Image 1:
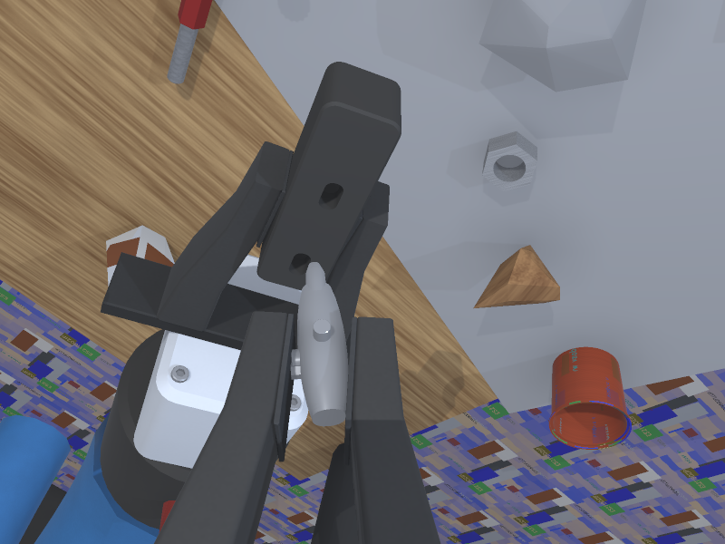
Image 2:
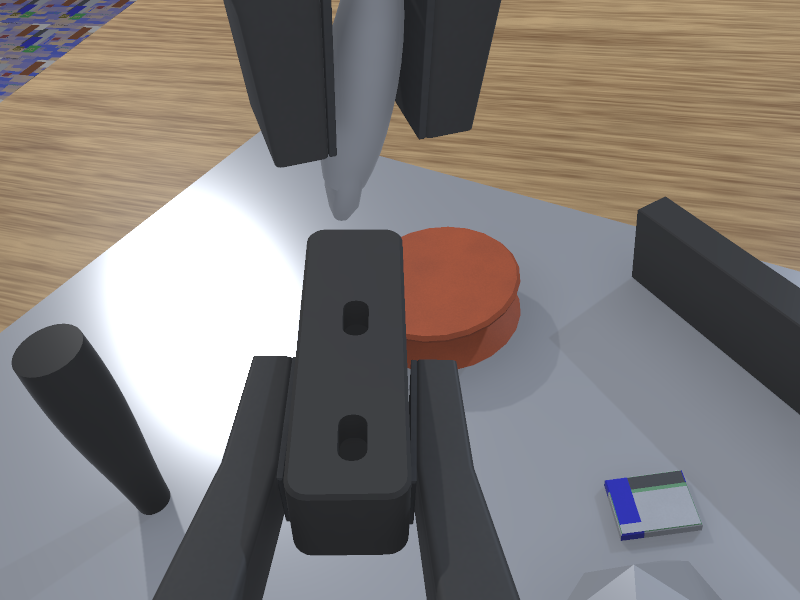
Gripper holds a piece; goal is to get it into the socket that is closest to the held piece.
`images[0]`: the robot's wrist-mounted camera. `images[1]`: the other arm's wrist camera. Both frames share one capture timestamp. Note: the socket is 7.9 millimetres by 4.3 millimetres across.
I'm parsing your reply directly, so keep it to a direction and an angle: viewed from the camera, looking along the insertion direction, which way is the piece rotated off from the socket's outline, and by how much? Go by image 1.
counterclockwise 19°

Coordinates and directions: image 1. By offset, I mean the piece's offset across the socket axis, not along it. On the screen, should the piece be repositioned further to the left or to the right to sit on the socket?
It should be repositioned further to the right.

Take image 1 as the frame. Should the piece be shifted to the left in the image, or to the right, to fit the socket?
It should be shifted to the right.

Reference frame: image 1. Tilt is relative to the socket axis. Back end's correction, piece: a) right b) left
b

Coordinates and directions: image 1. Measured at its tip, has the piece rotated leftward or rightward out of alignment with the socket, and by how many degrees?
Leftward, 9°

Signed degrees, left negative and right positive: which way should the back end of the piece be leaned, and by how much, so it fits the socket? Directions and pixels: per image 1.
-9°

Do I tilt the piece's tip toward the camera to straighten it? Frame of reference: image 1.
No.
